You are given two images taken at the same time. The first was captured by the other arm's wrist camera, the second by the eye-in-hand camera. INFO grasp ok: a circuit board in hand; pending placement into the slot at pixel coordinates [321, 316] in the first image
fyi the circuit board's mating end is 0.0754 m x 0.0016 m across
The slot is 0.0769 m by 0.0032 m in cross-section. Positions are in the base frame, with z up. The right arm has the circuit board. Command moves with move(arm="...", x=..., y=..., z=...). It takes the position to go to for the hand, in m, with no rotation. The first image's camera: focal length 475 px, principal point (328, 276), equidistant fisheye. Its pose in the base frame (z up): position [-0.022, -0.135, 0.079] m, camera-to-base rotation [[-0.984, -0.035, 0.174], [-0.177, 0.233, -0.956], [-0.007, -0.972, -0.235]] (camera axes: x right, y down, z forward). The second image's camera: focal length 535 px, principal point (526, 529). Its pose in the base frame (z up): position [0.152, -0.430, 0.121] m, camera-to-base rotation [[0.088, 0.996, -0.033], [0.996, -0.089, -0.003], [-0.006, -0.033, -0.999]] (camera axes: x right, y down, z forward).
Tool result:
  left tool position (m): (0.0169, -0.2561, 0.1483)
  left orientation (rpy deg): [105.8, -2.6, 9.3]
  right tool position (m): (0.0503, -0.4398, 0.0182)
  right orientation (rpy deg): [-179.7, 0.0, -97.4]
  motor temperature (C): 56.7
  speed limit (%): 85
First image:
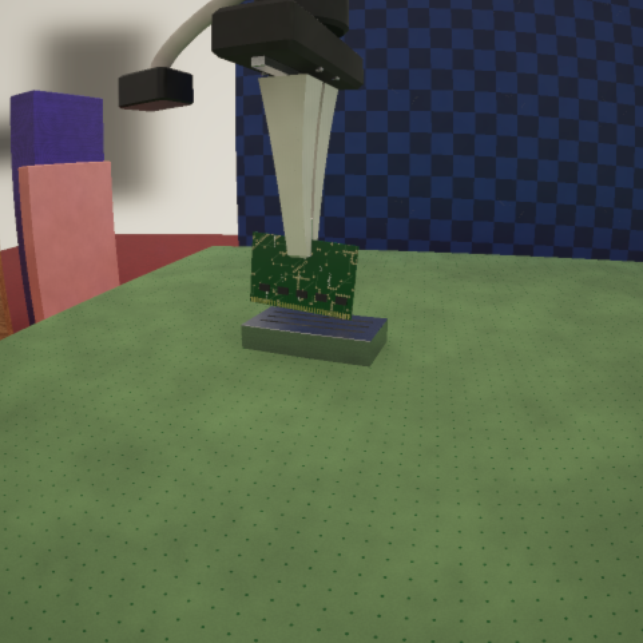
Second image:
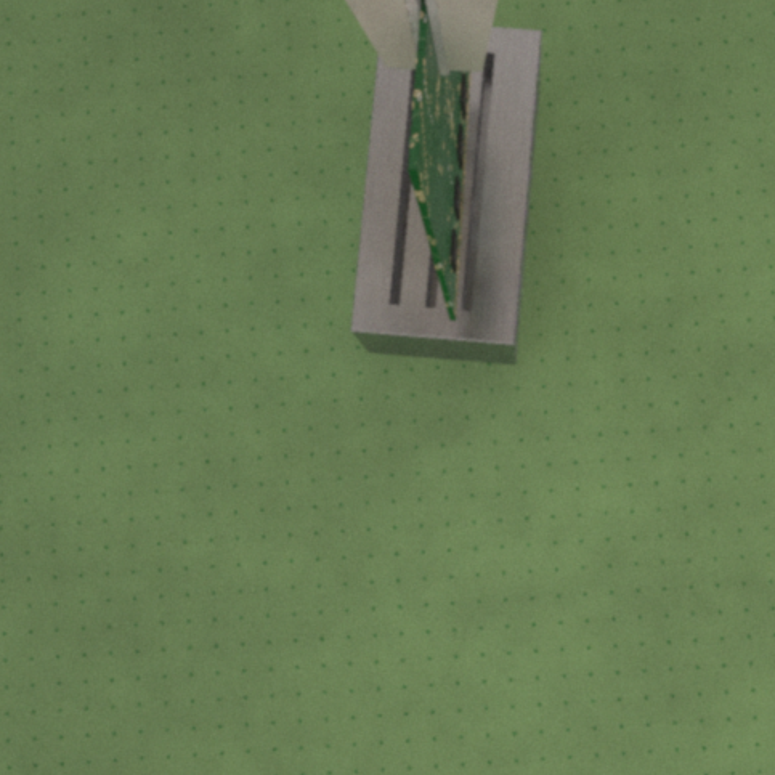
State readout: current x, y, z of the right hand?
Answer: (0.0503, -0.4398, 0.0182)
